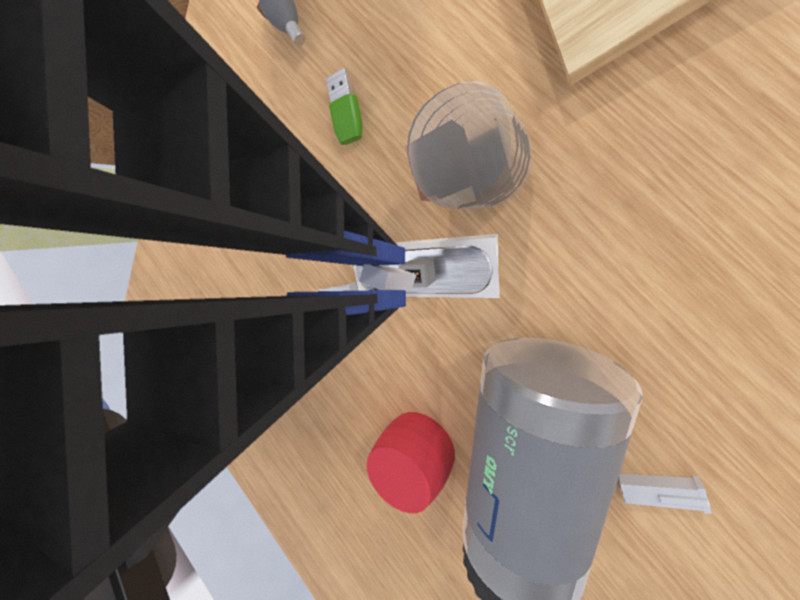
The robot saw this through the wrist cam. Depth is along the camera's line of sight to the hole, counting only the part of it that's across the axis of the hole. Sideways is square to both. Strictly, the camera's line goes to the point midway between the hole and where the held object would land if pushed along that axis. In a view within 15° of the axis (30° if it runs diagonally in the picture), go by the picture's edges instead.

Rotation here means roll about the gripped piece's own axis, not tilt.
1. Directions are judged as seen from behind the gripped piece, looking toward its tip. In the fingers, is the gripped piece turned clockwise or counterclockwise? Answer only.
Clockwise
